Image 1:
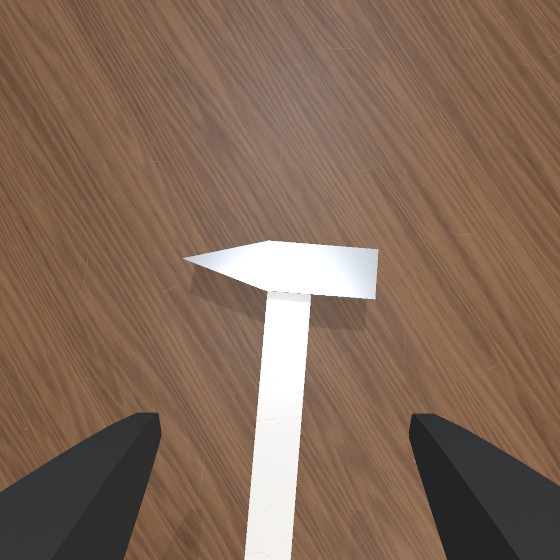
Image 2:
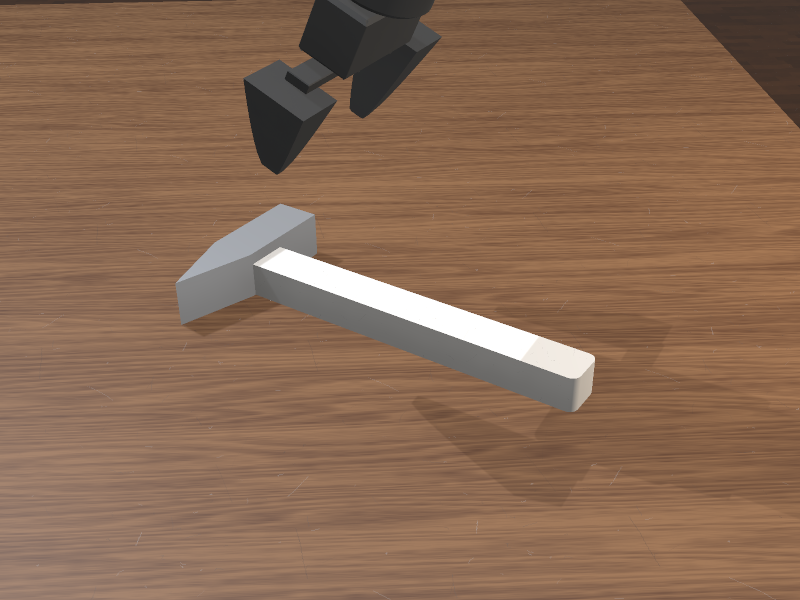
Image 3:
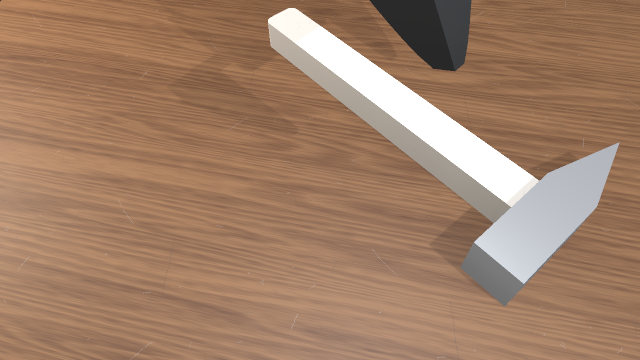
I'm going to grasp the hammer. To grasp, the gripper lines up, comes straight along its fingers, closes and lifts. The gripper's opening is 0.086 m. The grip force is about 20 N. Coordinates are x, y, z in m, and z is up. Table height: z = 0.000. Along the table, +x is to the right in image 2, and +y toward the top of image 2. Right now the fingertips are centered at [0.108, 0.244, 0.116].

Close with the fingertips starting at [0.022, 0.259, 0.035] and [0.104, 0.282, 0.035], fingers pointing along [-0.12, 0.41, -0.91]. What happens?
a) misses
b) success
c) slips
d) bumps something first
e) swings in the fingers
a
